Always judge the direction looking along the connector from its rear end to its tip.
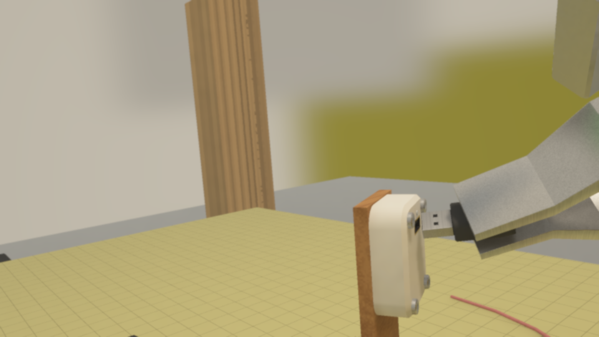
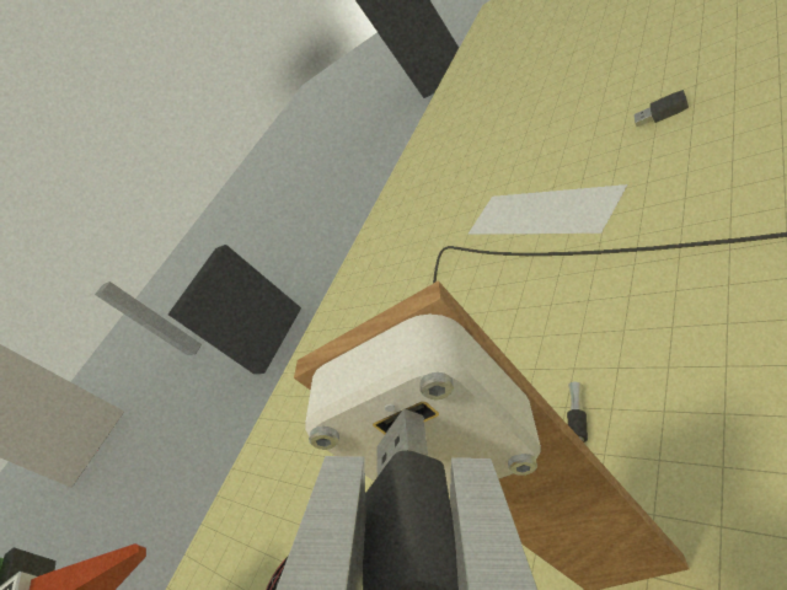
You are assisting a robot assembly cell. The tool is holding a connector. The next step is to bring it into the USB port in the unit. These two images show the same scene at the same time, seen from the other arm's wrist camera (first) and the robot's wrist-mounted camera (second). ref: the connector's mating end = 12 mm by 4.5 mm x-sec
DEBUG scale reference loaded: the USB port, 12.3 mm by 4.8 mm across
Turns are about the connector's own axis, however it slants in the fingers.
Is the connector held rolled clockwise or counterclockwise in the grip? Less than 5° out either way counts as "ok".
clockwise
